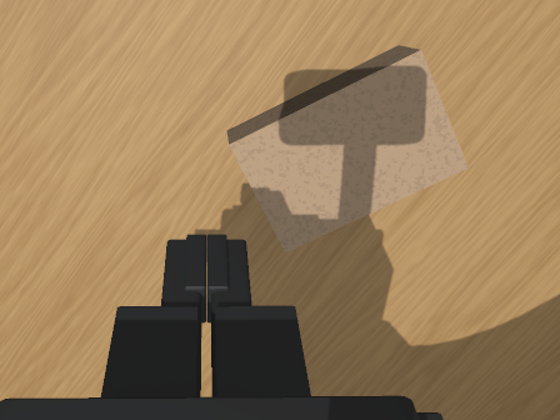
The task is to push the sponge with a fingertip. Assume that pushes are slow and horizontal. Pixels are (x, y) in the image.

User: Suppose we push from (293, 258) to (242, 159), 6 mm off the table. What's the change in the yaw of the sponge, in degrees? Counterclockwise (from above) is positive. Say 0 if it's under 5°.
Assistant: -38
